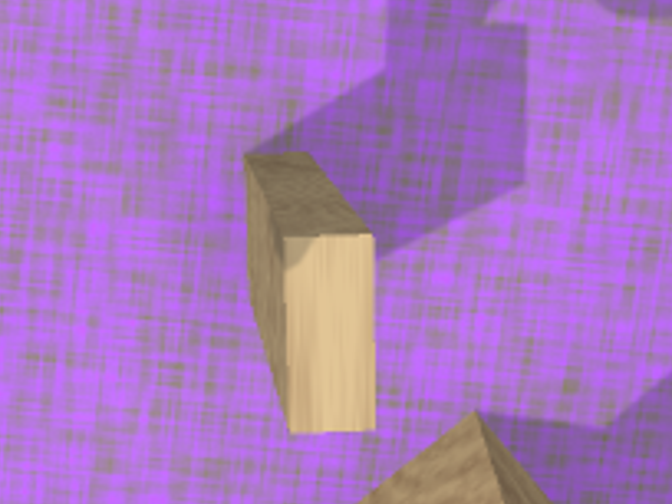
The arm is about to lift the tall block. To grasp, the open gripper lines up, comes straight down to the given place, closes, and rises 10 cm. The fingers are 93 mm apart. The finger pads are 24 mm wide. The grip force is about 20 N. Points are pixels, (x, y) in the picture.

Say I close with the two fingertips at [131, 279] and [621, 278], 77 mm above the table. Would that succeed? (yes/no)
yes
